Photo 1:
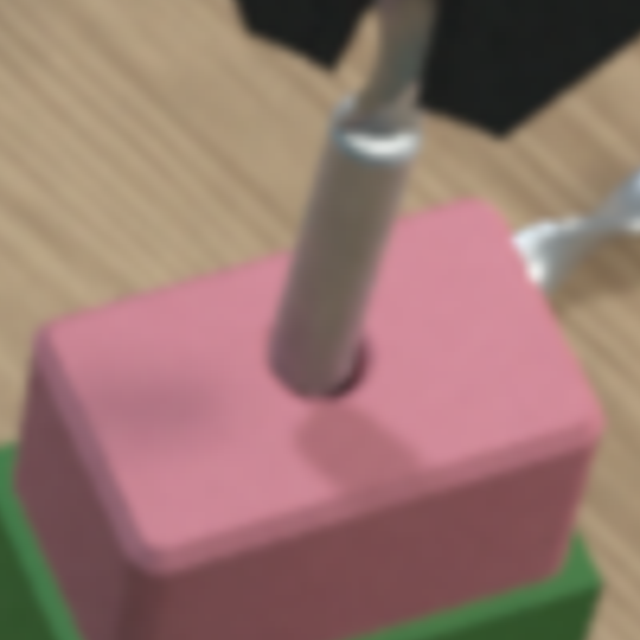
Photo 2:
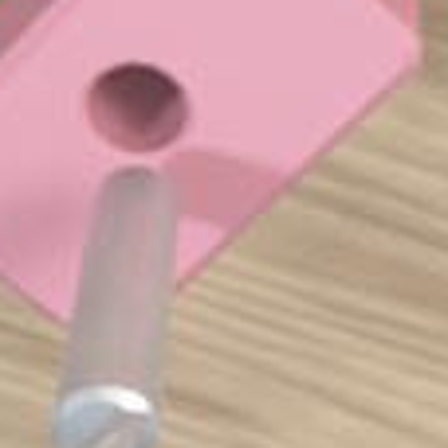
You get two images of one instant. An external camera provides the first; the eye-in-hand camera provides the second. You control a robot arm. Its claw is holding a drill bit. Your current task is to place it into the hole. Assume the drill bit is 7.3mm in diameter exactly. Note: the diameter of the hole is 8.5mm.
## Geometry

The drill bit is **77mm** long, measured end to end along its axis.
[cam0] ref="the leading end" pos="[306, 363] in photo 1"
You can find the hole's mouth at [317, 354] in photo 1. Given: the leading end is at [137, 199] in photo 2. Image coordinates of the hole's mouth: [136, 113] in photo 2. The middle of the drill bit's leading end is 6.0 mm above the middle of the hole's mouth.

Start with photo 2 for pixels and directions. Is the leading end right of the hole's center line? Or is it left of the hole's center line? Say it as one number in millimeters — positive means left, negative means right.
-1.7
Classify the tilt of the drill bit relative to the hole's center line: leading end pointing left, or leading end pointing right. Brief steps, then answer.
Leading end at [137, 199]
30 mm back along its center line: [109, 398]
If it were straight, that would be at [93, 407]
The difference has a component of 13.5 px right
At about 14.45 px/mm, that's 13.5 / 14.45 = 0.9 mm
Its back end leans asin(0.9 / 30) = 2° that way, so its leading end points left
=> left
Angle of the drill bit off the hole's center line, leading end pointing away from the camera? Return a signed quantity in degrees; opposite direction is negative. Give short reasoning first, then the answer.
If it were straight, the drill bit would be seen about 30° from end-on
It's seen about 28° from end-on
Its back end leans 30 - 28 = 2° towards the camera, so its leading end points away from the camera
=> 2
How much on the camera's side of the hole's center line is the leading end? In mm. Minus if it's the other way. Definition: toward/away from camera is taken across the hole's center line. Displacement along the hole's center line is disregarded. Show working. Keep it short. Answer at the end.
Photo 2: leading end at [137, 199], hole at [136, 113]
Photo 1: leading end at [306, 363], hole at [317, 354]
Let g be the gap along the axis, d the offset away from photo 2's camera, and s the offset to the right in photo 2
s ≈ 1.7 mm
In photo 2 it looks 7.0 mm out along the axis: 0.46 g + 0.89 d - 0.01 s = 7.0
In photo 1 it looks -0.9 mm out along the axis: 0.55 g - 0.74 d - 0.38 s = -0.9
Solving: g = 6.0 mm, d = 4.8 mm
=> -4.8
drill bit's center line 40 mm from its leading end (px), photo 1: [389, 83]
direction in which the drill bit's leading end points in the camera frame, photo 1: [-0.11, 0.51, 0.86]
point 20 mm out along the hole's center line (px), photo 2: [109, 231]
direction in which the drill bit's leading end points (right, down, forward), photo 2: [-0.04, -0.49, 0.87]
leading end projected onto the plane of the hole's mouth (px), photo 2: [145, 166]
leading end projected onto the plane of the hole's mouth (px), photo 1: [298, 401]
